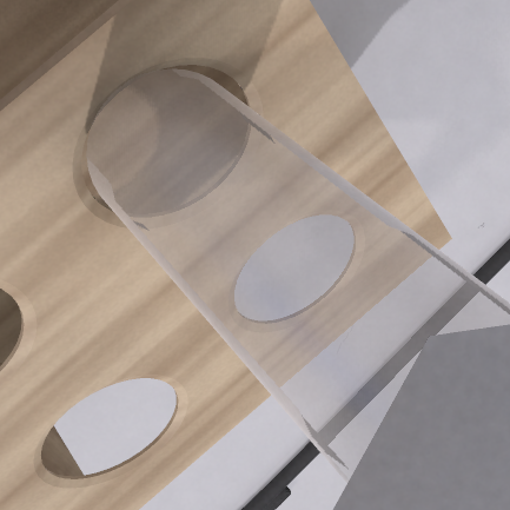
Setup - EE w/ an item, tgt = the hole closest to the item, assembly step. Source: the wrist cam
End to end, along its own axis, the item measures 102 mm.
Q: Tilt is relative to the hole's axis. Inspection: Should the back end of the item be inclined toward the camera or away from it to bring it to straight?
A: The back end should be inclined 17° away from the camera.

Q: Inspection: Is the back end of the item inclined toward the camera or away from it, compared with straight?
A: The back end is inclined 17° toward the camera.

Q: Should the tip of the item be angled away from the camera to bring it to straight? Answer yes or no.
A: no

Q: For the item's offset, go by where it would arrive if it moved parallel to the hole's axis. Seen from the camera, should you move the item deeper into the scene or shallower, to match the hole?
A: Deeper

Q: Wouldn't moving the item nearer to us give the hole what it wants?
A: No

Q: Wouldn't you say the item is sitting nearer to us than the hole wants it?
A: Yes
